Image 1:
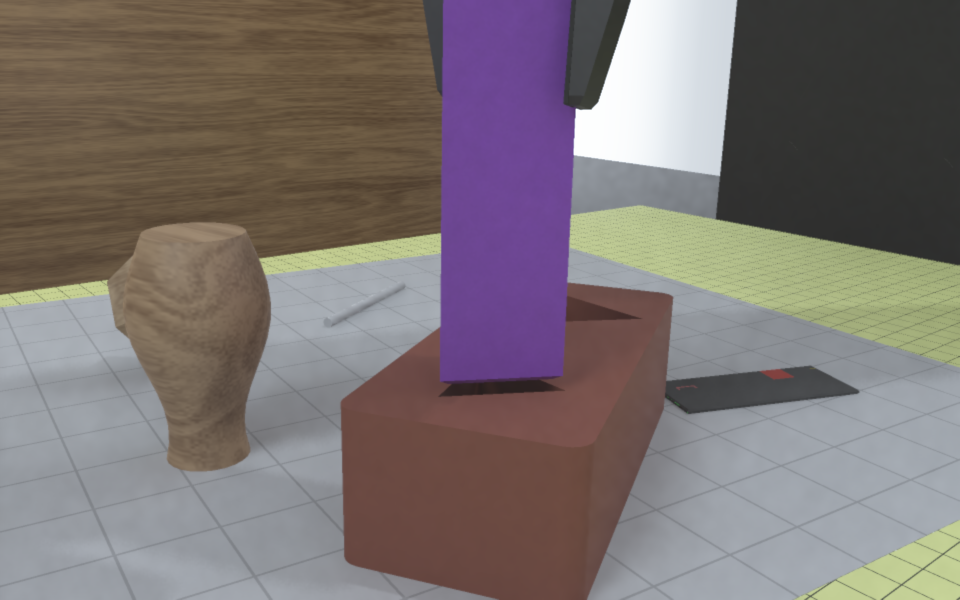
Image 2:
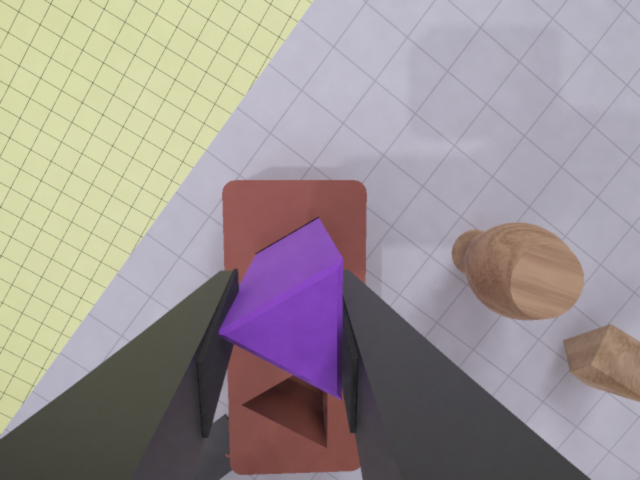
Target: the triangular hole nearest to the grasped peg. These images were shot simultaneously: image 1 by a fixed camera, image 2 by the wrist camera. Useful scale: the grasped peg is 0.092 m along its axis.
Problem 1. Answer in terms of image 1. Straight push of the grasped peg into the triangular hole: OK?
Yes. It's lined up and straight, so slide it straight in.
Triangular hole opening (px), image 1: (495, 380)
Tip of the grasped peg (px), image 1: (494, 370)
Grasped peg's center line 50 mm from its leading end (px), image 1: (500, 156)
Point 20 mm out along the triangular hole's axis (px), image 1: (497, 298)
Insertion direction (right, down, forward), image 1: [-0.02, 0.96, 0.28]
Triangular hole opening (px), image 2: (297, 253)
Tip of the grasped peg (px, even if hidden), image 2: (298, 253)
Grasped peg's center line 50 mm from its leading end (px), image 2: (298, 282)
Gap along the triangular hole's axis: 2.5 mm
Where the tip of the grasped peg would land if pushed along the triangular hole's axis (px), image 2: (297, 252)
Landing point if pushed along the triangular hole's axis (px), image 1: (494, 380)
